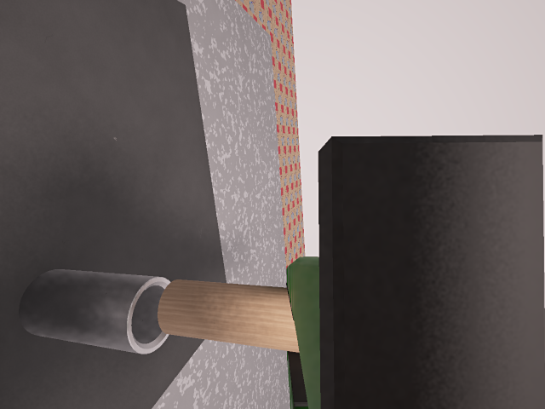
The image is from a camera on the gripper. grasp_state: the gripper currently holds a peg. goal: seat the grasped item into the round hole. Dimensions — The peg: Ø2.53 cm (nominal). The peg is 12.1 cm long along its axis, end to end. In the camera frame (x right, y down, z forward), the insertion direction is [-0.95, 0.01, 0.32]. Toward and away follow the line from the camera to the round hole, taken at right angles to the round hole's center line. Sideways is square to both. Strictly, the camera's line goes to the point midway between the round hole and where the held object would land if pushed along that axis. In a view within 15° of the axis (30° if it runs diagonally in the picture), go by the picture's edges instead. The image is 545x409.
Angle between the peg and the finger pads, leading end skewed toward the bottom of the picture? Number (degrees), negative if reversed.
0

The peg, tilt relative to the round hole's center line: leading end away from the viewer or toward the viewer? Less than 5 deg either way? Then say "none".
none

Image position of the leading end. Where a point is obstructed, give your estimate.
[174, 306]

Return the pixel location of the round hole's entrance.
[155, 314]

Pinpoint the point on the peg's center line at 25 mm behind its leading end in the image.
[221, 311]

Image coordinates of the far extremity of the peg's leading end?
[188, 308]

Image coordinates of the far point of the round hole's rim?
[171, 315]

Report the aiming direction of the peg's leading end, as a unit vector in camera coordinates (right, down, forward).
[-0.95, 0.01, 0.31]

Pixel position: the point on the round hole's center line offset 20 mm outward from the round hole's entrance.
[190, 318]

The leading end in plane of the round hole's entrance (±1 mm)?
No

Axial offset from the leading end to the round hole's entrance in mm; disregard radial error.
11.3 mm

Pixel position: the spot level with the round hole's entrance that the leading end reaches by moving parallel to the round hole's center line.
[155, 304]

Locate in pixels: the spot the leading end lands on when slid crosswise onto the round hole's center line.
[174, 316]

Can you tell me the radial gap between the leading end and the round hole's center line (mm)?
4.9

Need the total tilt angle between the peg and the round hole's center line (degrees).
1
